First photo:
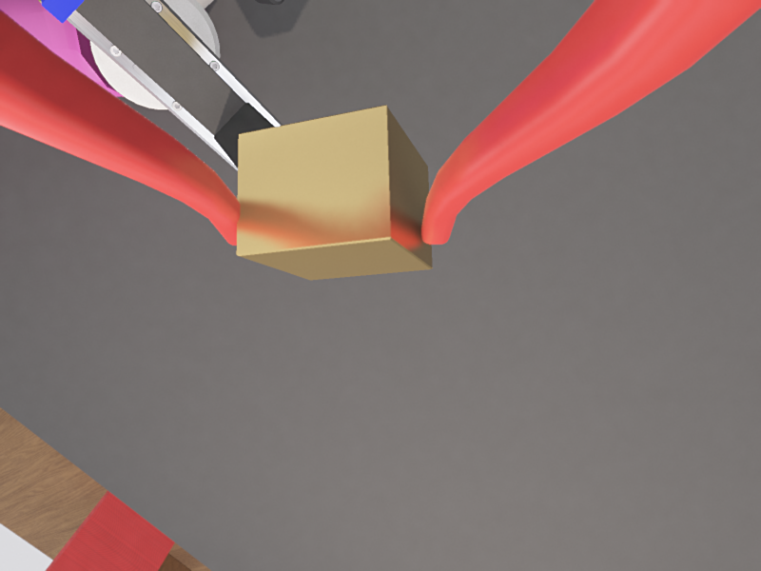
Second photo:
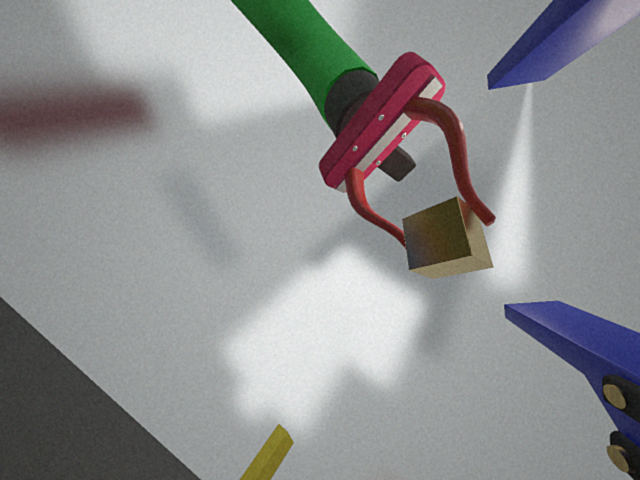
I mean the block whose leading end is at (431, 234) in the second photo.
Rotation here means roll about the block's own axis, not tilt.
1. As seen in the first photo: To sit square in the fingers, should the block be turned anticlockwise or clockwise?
clockwise

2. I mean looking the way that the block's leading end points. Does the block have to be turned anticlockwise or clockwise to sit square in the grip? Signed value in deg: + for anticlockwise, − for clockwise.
-18.5

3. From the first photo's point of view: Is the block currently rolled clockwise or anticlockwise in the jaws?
anticlockwise

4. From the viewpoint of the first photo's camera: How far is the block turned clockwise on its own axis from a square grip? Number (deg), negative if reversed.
-18.5

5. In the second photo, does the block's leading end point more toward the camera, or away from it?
toward
